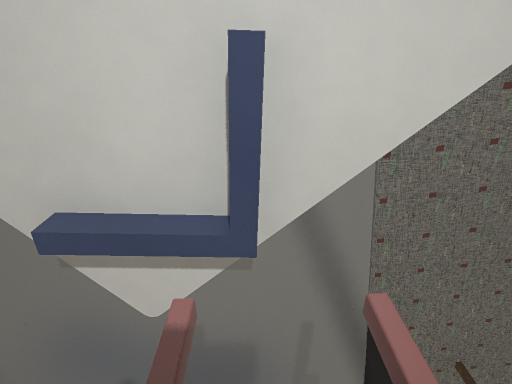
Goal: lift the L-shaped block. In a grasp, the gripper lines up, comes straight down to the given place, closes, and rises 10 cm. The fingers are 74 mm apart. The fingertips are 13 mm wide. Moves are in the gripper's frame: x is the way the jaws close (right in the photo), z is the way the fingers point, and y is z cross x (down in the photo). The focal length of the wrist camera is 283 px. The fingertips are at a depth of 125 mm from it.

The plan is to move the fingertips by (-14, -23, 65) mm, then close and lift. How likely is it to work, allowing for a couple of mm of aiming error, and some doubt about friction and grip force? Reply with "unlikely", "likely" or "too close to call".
too close to call

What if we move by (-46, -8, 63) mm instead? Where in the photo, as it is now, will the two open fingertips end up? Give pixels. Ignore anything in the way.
(138, 219) and (256, 216)

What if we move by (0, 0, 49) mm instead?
(211, 241) and (334, 238)
